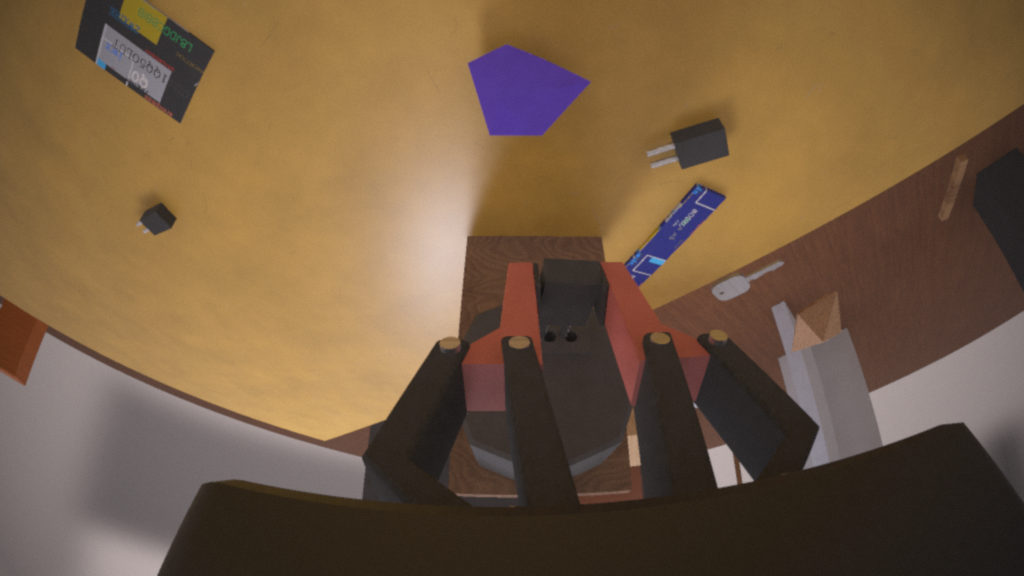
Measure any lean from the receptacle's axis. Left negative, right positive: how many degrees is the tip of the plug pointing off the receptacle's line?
-5°
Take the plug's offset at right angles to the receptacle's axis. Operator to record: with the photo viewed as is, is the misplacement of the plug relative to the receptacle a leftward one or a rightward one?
Leftward
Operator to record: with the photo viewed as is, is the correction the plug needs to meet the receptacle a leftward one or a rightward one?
Rightward
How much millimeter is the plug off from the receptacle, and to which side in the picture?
3 mm to the left
